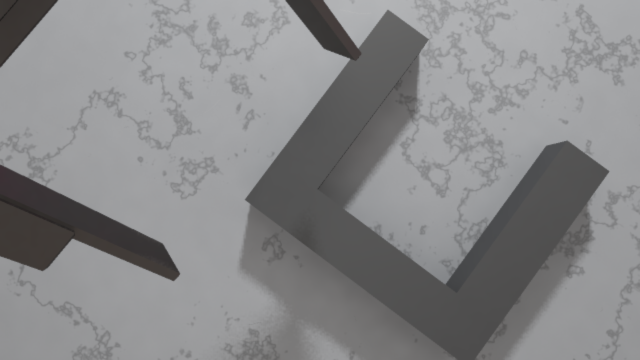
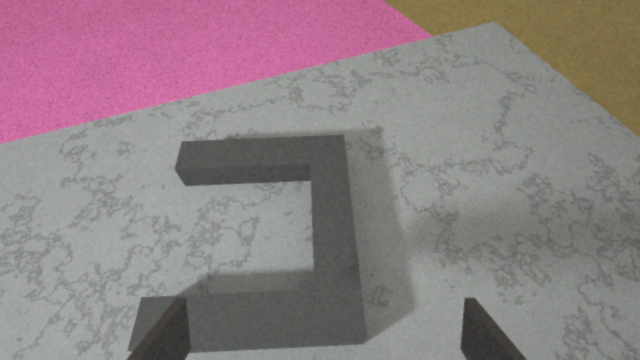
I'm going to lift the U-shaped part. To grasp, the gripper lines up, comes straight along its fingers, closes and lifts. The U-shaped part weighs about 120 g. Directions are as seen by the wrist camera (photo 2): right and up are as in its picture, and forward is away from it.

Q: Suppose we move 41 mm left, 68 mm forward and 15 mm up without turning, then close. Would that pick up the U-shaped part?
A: No

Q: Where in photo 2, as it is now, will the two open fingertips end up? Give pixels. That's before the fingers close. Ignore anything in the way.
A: (166, 239) and (332, 238)
